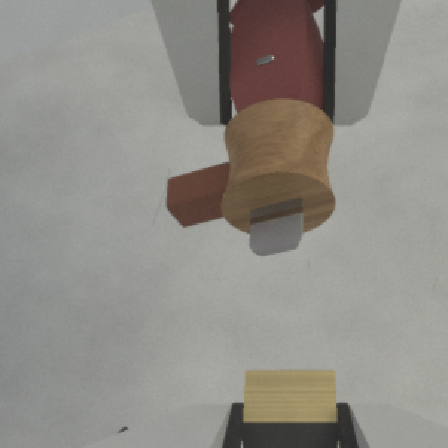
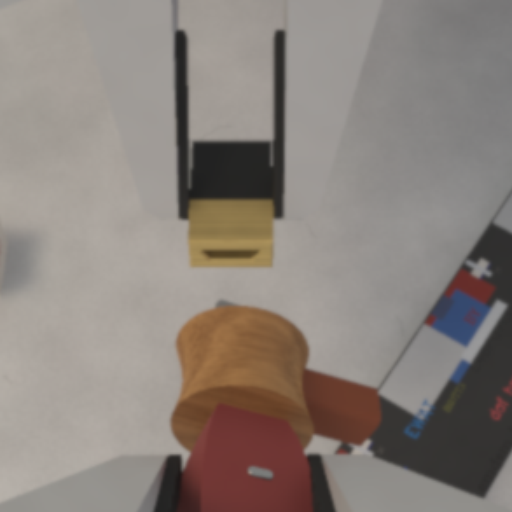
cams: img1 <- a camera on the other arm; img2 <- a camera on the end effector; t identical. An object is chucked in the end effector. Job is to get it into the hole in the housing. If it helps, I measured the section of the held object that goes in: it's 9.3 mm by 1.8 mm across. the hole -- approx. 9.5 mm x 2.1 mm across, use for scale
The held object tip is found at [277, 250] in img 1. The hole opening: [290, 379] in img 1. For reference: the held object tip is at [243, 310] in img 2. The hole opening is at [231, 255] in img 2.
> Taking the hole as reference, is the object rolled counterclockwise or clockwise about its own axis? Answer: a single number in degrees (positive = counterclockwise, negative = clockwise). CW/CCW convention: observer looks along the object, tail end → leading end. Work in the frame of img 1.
-22
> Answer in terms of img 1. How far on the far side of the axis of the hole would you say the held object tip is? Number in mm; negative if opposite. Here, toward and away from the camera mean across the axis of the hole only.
-9
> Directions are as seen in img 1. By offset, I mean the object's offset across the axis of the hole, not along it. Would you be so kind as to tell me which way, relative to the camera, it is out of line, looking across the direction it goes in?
Toward the camera
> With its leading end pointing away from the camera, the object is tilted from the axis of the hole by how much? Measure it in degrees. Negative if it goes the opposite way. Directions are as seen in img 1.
7
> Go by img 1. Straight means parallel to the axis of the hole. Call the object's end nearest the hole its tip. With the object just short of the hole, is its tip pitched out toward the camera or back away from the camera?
Back away from the camera
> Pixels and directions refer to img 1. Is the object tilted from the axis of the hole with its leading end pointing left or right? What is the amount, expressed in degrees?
0 deg
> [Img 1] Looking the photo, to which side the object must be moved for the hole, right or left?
Right
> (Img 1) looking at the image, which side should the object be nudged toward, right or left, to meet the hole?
right
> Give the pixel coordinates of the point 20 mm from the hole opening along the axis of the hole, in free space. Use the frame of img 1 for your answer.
[290, 278]
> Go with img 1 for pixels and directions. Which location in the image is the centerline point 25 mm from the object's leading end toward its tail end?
[278, 125]
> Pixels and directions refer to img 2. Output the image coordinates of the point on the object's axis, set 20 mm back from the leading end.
[242, 414]
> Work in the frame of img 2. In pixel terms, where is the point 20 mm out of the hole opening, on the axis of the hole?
[230, 351]
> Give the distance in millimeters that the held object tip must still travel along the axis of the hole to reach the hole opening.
19 mm
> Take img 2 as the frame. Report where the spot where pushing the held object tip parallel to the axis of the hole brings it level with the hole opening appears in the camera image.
[243, 216]
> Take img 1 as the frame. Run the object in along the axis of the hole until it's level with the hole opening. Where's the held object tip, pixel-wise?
[276, 350]
